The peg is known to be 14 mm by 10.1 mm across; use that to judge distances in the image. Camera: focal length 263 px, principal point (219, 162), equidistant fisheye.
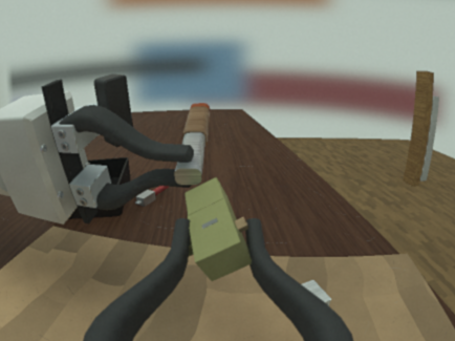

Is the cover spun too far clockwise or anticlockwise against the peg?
anticlockwise
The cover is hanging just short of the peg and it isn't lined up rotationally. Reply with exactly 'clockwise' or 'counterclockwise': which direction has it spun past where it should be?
counterclockwise
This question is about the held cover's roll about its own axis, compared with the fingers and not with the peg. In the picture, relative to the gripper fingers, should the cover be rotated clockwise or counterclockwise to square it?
It should be rotated clockwise.
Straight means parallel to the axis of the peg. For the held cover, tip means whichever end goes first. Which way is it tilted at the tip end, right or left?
left
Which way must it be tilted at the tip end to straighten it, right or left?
right
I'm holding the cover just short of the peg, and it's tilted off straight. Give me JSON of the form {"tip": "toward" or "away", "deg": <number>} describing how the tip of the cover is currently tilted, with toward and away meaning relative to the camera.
{"tip": "away", "deg": 6}
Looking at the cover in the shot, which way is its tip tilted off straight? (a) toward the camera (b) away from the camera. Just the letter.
b
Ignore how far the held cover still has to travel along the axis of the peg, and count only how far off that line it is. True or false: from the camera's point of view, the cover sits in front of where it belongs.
False
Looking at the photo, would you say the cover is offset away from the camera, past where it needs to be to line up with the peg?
Yes
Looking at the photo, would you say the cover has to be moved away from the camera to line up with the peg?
No
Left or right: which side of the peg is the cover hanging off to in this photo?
right
